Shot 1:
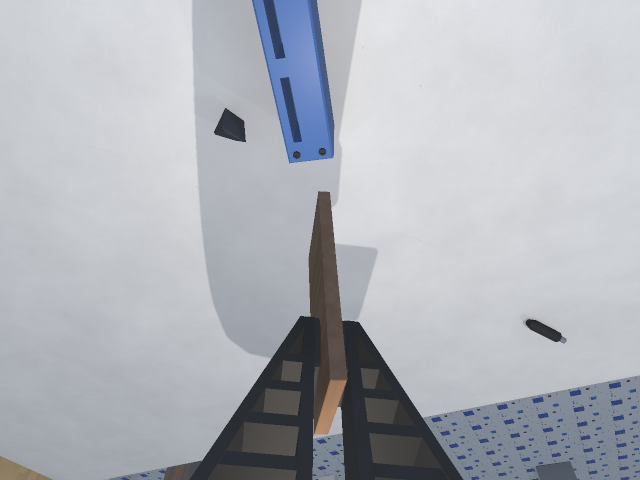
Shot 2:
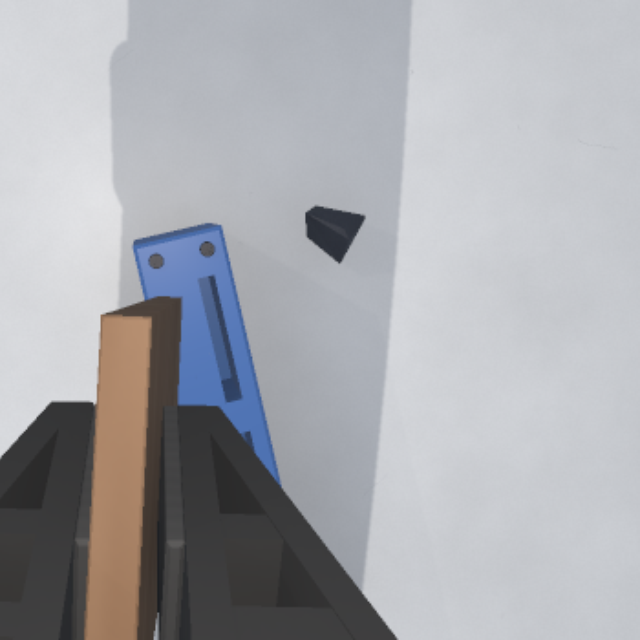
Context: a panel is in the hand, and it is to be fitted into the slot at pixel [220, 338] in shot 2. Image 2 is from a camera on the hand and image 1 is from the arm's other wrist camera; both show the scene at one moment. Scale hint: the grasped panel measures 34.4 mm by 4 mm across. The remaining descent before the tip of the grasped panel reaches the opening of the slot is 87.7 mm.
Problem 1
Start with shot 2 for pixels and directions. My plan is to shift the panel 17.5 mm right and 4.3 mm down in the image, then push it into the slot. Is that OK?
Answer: Not yet. Tilt the panel's back end 4.8° right and 5.1° down in the image, pivoting on its leading end. Twist it 15.5° counterclockwise, as seen from its back end. Then make that move, and push it straight in.
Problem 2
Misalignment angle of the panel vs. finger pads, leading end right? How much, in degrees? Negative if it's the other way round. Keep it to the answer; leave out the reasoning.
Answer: 5.1
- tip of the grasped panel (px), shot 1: (318, 227)
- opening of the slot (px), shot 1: (291, 111)
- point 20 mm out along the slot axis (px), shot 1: (288, 129)
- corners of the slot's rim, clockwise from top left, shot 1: (279, 78), (289, 76), (302, 141), (293, 142)
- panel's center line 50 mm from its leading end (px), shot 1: (325, 349)
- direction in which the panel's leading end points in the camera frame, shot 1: [-0.04, -0.72, 0.69]
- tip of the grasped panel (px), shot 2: (165, 403)
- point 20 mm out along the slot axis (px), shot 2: (227, 352)
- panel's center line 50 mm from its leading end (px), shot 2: (136, 484)
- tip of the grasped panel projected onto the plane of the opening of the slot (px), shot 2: (156, 323)
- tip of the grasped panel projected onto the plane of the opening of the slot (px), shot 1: (324, 122)
